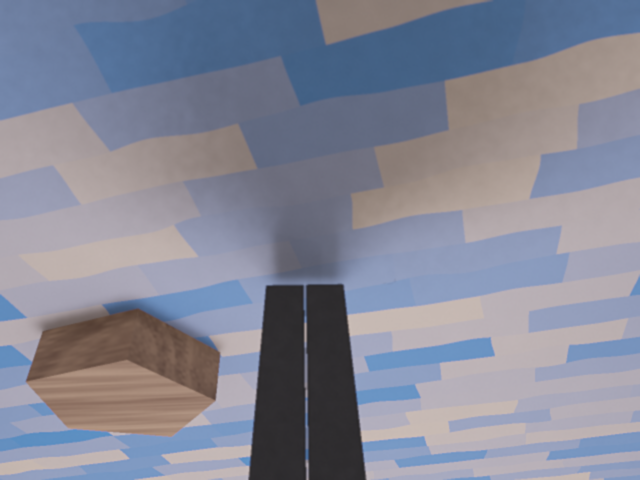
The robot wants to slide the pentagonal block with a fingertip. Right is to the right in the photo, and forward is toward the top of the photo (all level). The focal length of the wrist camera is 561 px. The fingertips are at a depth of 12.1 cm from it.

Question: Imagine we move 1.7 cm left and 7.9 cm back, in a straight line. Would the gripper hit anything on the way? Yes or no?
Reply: No

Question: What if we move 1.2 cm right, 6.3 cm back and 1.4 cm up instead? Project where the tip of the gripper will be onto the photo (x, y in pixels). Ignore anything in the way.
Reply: (351, 472)

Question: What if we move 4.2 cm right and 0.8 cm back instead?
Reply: (488, 321)
